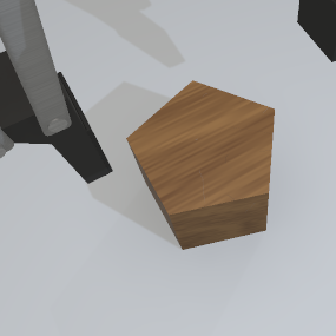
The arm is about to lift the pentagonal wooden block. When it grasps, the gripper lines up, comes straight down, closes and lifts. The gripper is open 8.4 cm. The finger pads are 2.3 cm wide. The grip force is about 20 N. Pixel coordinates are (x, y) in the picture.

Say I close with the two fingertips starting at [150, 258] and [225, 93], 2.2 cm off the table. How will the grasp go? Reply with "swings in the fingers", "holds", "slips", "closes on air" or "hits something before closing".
holds
